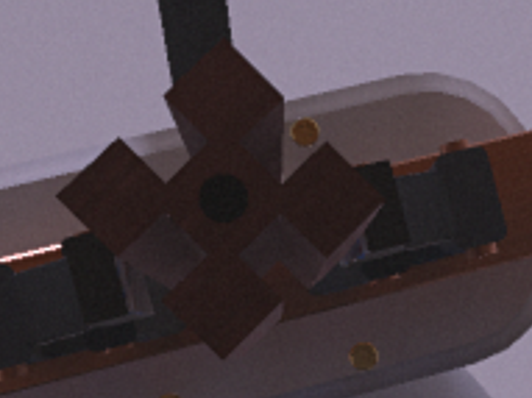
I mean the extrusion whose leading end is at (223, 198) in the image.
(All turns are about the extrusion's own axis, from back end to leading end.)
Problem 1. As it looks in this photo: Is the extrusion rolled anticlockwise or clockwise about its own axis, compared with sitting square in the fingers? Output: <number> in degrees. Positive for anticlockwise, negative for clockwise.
30.2

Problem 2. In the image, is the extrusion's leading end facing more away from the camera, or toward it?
Toward
